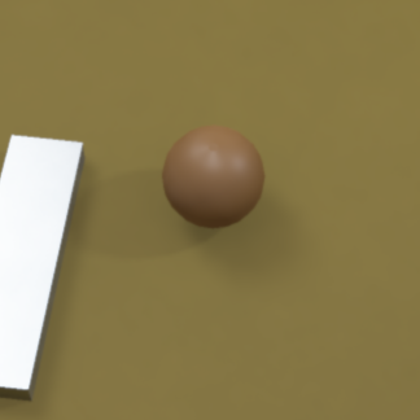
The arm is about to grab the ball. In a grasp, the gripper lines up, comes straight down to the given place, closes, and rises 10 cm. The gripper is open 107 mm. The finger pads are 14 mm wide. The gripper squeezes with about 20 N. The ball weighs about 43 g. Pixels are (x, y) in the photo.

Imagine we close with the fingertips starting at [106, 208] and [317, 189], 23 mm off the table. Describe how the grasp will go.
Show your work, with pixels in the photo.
Way in: clear.
The fingers overlap it by 28 mm from their tips.
Width at the pads: 50 mm
Once gripped, the pads press on it about 10° from head-on.
Weight: about 43 g
Center of mass: [213, 176], 12 mm horizontally from the middle of where it's gripped
The pads can hold that.
Answer: It's held firmly, and lifts cleanly.
